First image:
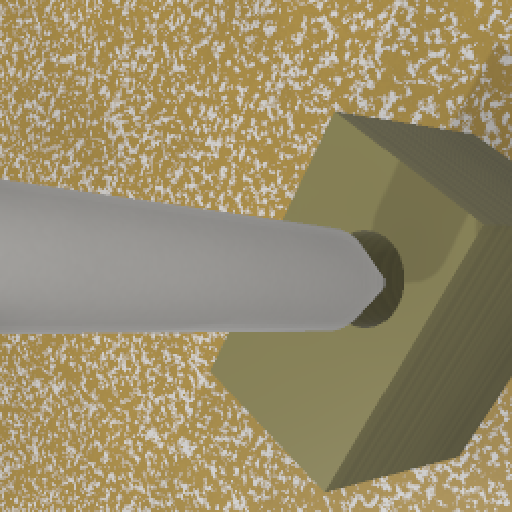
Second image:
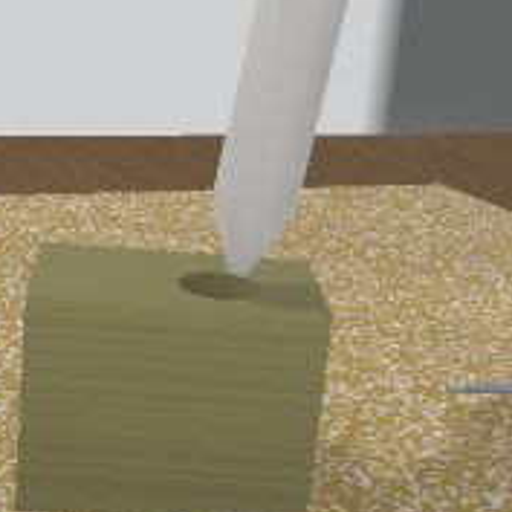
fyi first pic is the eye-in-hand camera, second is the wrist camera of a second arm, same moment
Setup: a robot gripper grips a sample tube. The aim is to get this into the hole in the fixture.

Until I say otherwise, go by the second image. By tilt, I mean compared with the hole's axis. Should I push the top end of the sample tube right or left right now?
Left

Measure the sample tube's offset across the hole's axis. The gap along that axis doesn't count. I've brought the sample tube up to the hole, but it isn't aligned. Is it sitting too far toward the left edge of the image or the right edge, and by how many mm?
The right edge, 2.9 mm

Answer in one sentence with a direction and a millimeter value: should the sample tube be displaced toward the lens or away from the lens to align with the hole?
It should be displaced 4.2 mm away from the lens.

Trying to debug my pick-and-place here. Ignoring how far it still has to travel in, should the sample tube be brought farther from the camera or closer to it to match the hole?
Farther

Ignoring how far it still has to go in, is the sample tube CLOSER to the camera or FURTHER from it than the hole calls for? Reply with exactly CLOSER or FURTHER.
CLOSER

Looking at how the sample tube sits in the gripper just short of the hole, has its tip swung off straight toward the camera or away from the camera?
Its tip has swung 3.4° away from the camera.
